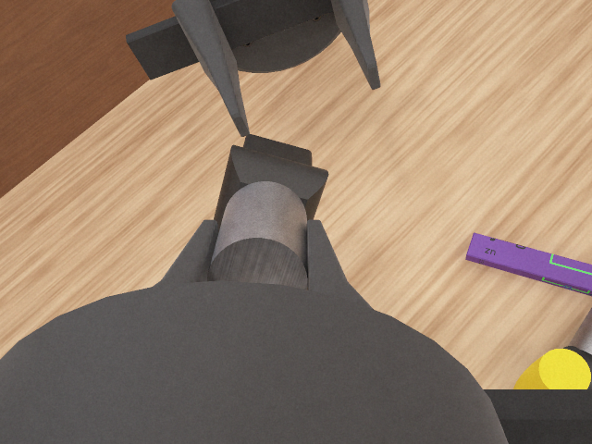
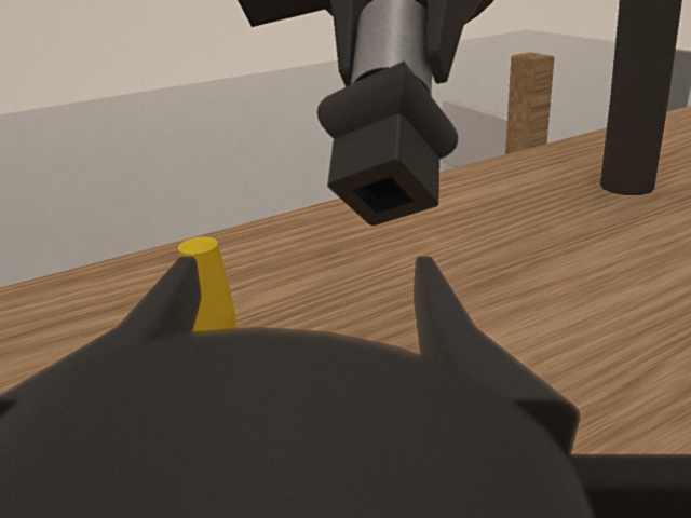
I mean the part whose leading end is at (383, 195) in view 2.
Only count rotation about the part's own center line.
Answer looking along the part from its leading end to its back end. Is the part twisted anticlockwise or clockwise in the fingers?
Anticlockwise
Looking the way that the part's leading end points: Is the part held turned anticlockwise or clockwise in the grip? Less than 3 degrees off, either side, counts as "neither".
Clockwise
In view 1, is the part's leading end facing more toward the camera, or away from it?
Away
